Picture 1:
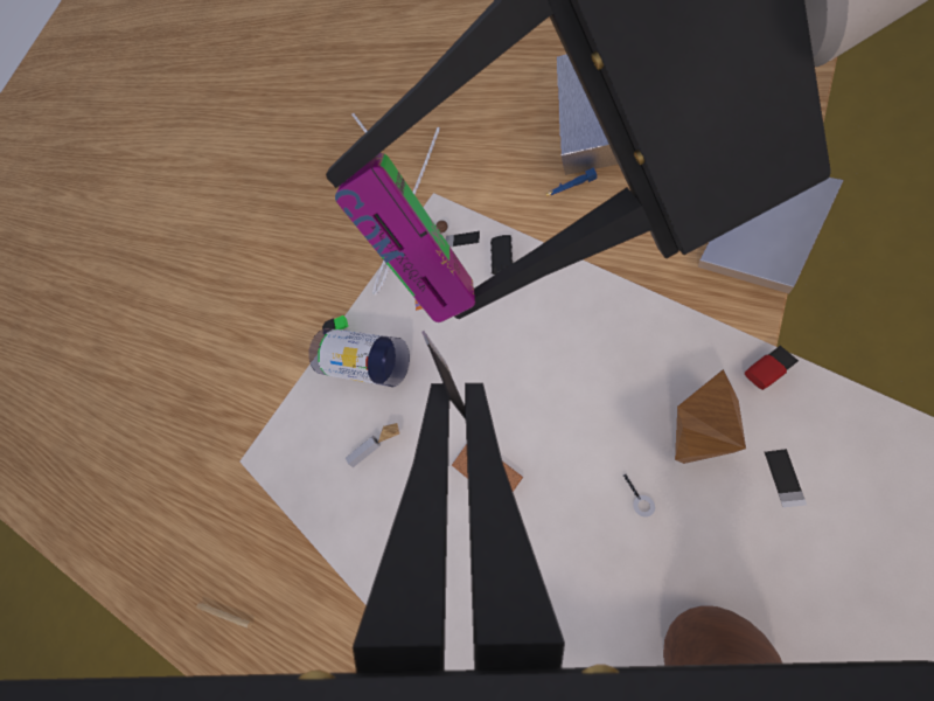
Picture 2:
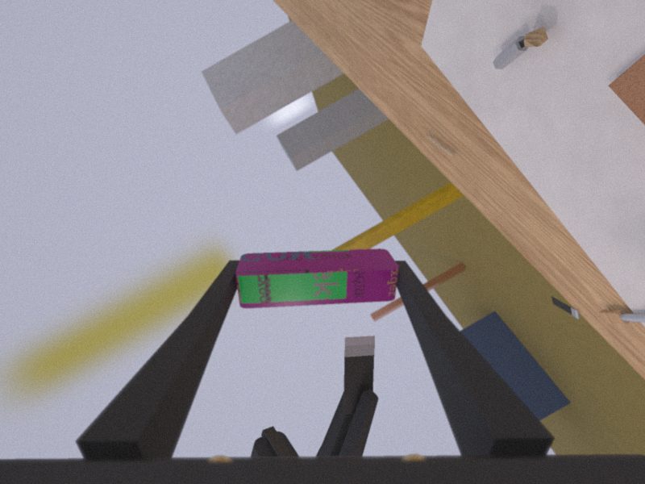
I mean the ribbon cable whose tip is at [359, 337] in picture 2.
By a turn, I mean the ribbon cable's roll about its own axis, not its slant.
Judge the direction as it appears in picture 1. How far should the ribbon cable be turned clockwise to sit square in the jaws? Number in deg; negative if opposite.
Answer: +28.6
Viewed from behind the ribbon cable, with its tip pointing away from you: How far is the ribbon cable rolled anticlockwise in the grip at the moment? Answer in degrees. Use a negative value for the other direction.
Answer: +28.6
